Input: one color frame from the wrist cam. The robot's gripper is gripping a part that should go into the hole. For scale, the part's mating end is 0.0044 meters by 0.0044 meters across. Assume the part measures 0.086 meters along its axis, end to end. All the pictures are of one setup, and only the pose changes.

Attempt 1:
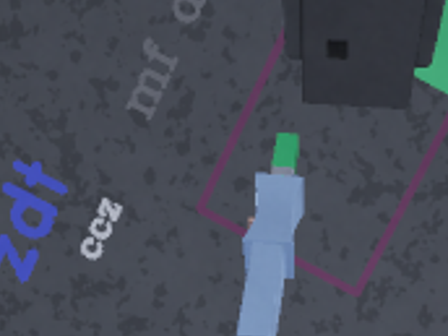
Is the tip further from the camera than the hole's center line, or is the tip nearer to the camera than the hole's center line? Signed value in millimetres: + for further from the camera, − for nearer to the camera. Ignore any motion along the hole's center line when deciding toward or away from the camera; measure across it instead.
3.9
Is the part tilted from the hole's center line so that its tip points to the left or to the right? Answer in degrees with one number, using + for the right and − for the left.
2

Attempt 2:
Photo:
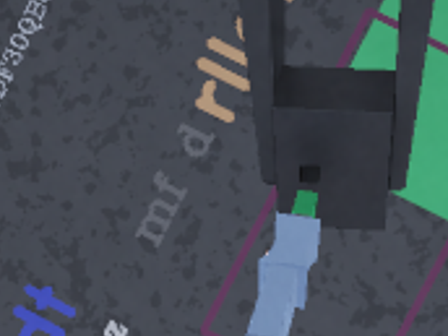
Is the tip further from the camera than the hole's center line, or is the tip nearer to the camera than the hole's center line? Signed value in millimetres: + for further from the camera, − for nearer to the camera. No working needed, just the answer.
2.9
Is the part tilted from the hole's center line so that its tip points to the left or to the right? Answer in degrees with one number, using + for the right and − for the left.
4
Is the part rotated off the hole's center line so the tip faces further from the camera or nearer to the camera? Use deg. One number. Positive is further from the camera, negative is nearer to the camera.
6

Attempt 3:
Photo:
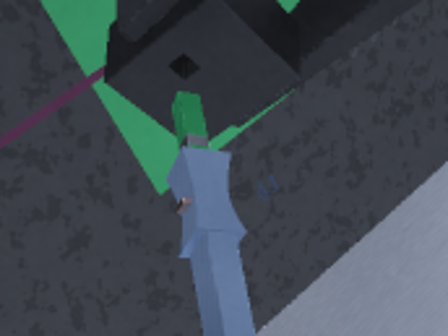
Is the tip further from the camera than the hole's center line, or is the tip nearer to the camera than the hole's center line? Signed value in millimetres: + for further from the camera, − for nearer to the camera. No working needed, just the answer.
-1.9
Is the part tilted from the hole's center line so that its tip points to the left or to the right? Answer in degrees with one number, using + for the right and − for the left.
-10
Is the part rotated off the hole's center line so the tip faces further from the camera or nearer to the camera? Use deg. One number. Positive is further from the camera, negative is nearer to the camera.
-8

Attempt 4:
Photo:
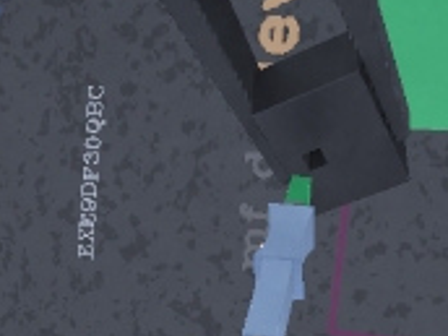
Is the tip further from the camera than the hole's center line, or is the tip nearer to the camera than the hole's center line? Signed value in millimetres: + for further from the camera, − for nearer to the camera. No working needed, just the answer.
-1.1
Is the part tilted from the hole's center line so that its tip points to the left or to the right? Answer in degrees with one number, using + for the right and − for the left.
8
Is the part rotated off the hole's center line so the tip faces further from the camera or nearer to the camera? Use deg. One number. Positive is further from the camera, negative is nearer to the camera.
4

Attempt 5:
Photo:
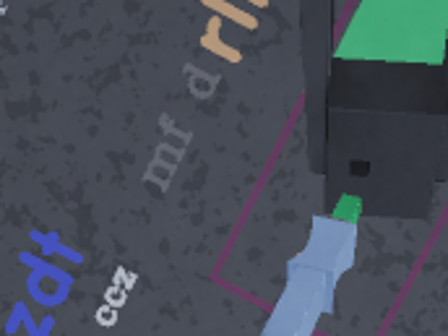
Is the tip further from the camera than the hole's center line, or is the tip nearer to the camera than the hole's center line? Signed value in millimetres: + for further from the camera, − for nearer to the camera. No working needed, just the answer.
0.1
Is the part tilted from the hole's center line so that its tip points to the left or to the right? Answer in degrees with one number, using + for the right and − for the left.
13
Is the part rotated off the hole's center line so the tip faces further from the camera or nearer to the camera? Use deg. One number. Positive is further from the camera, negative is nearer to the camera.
13

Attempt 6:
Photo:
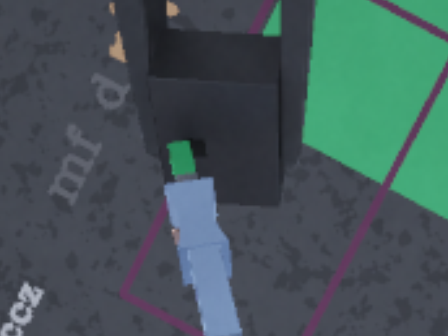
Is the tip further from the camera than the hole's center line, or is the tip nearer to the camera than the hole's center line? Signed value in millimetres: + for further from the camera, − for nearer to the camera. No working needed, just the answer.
-0.5
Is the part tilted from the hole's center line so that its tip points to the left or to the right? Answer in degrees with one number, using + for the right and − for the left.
-18

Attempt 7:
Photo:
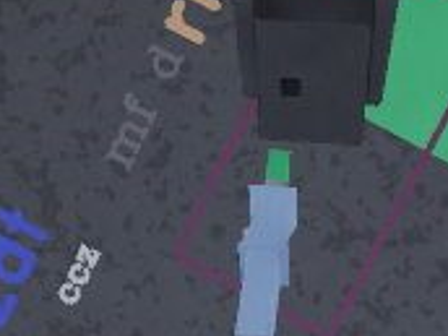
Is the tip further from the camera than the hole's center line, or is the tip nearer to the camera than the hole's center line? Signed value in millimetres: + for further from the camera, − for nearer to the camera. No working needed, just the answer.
0.0
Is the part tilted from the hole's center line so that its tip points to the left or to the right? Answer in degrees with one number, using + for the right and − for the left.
0
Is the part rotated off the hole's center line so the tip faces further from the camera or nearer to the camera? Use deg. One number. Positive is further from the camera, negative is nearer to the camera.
0

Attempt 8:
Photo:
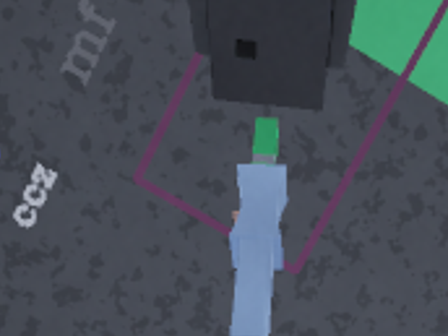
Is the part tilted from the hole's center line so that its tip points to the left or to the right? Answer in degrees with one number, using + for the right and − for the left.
-2
